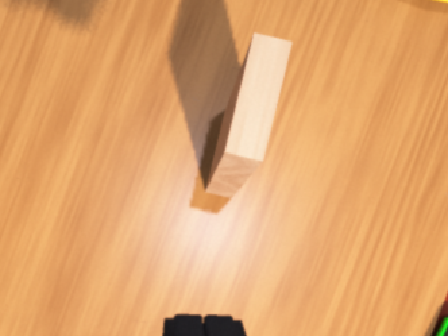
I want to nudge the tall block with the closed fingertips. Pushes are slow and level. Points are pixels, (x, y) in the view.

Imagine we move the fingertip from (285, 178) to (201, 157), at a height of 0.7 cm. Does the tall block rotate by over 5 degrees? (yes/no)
yes
